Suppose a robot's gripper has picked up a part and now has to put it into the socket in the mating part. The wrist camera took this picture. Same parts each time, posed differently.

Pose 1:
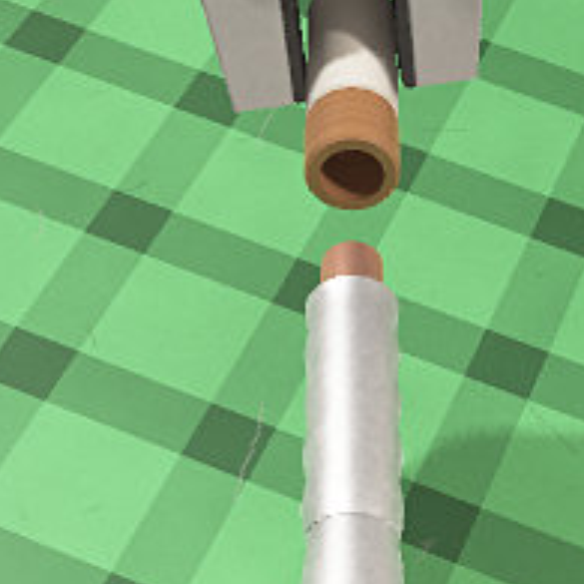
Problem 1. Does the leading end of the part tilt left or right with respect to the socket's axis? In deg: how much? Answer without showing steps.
0.0 deg

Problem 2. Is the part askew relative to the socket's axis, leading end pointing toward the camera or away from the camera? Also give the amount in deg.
0.0 deg

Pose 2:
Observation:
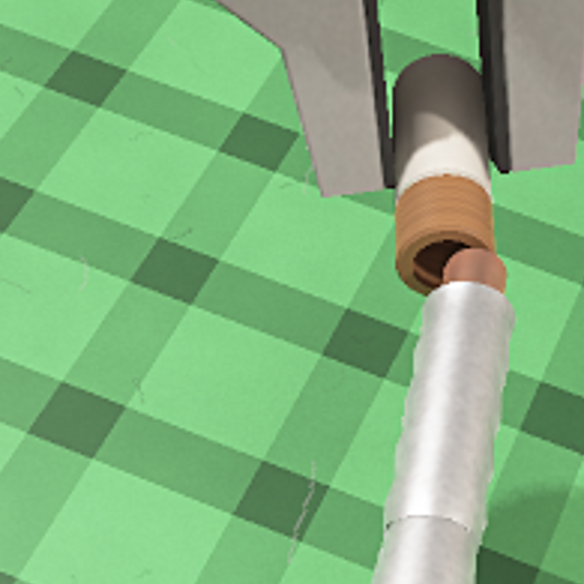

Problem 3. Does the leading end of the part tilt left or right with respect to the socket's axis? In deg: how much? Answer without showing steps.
Right, 9.7 deg

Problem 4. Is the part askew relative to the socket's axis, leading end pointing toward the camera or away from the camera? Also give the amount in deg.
Away, 1.3 deg

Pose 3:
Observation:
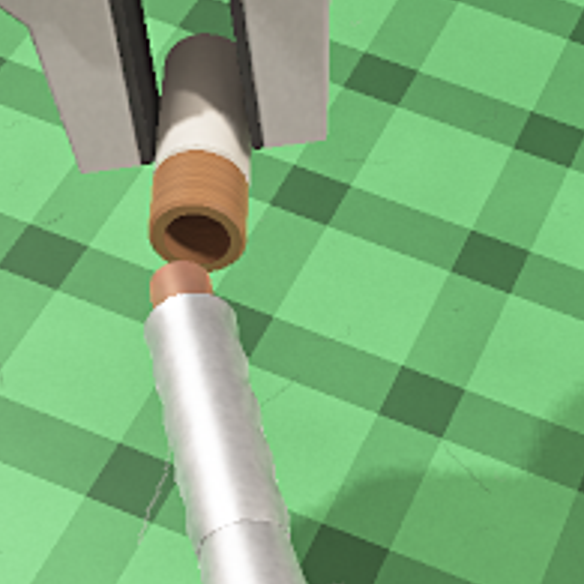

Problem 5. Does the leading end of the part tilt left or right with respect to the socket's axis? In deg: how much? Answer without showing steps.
Left, 13.2 deg

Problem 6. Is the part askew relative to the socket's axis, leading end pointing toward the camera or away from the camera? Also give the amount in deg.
Away, 3.5 deg

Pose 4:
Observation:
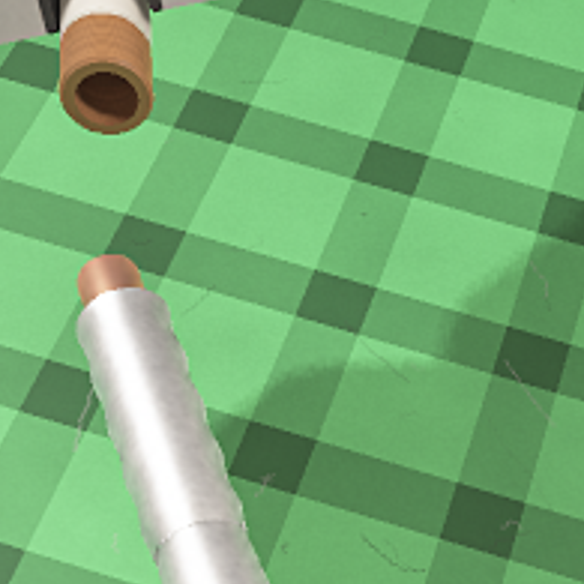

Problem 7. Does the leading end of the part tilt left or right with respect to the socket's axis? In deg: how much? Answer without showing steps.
Left, 13.8 deg

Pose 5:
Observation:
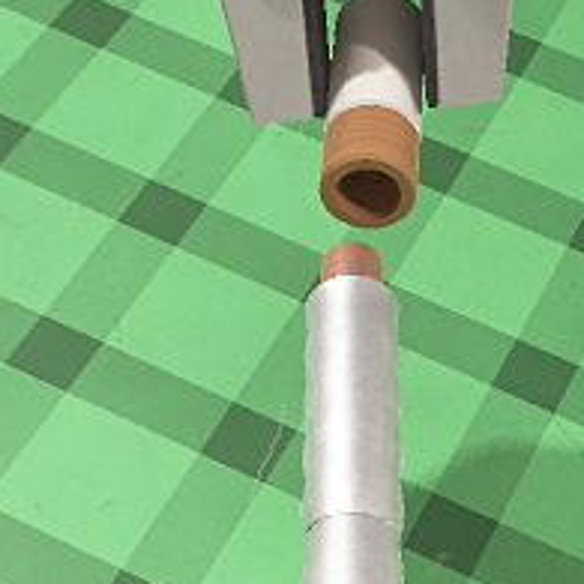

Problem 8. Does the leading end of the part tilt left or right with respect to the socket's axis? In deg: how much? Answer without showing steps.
Left, 3.5 deg

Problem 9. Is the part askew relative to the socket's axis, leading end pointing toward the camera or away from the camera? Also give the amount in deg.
Away, 1.1 deg

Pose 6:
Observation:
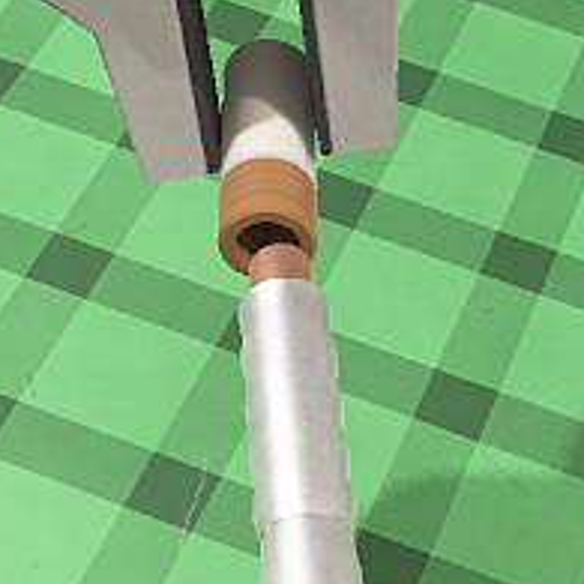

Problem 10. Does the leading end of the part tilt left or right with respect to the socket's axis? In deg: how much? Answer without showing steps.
Left, 4.3 deg

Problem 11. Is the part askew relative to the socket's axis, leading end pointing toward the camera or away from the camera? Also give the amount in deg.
Away, 0.3 deg

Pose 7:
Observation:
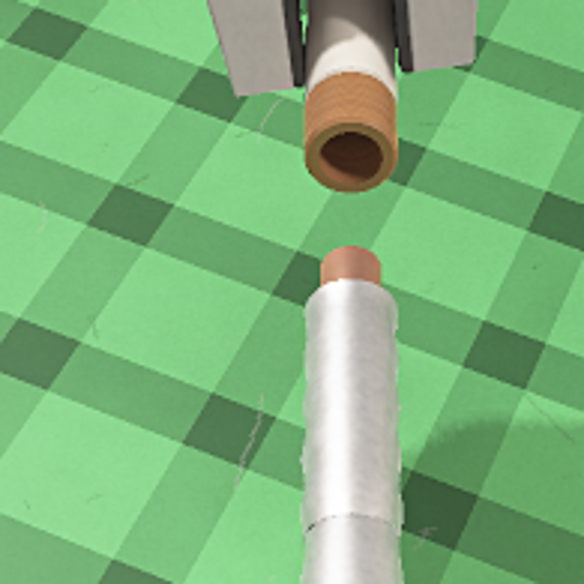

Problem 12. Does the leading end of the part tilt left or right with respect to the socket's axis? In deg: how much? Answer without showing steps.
0.0 deg

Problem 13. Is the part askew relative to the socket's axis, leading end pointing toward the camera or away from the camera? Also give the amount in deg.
Away, 0.4 deg

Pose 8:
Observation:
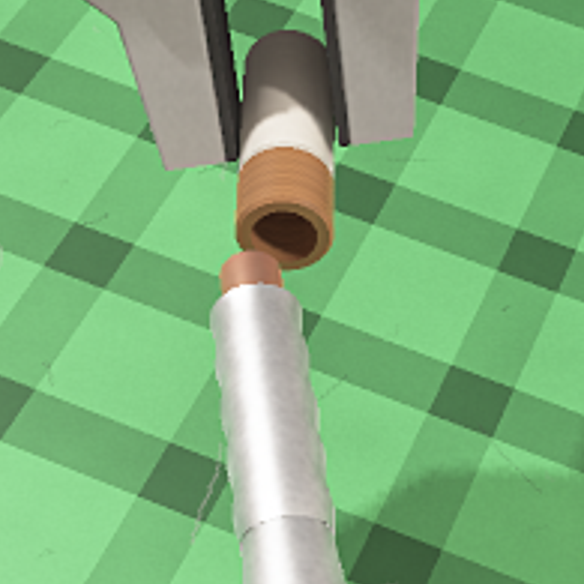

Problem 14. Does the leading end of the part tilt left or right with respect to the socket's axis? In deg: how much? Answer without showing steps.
Left, 7.8 deg

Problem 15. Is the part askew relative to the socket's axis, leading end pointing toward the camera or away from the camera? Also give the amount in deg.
Away, 1.4 deg
